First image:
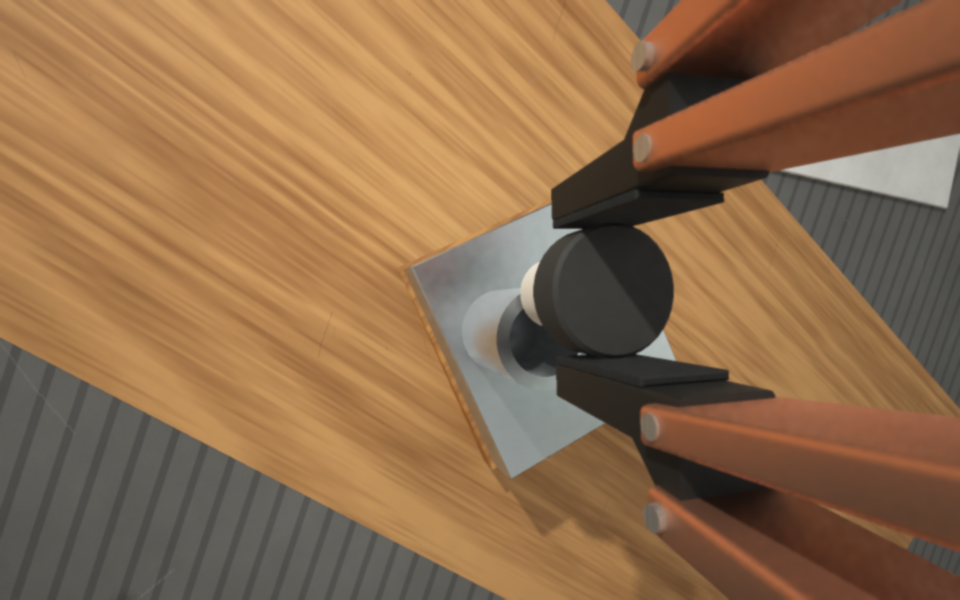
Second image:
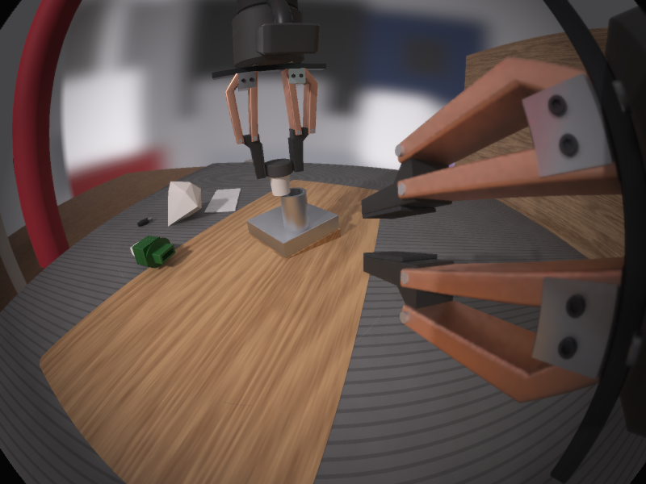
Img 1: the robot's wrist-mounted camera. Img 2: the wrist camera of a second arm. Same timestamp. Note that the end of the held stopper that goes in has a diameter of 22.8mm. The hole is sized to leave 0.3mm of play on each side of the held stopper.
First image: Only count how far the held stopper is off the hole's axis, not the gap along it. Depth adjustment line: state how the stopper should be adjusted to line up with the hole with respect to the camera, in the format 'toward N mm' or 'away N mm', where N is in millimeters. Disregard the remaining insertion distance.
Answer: toward 0.6 mm

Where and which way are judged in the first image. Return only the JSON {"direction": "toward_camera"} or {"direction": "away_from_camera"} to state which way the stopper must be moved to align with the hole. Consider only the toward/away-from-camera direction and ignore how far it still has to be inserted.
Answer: {"direction": "toward_camera"}

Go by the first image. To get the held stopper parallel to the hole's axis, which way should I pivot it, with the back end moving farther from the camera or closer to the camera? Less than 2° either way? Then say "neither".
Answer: neither

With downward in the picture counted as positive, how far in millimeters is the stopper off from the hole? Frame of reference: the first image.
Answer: -13.7 mm

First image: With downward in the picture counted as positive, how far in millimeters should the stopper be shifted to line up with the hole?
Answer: +13.7 mm
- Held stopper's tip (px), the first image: [552, 293]
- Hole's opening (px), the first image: [546, 338]
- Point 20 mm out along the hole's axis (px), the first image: [575, 343]
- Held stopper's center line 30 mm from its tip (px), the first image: [601, 291]
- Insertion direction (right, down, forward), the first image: [-0.27, 0.01, 0.96]
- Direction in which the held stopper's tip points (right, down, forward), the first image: [-0.27, 0.01, 0.96]
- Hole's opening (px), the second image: [293, 192]
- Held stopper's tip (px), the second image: [281, 192]
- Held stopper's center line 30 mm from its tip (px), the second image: [278, 168]
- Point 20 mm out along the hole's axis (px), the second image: [291, 176]
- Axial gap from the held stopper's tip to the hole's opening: 1.3 mm
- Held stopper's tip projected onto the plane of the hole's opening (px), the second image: [281, 193]
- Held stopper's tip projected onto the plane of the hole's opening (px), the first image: [550, 293]
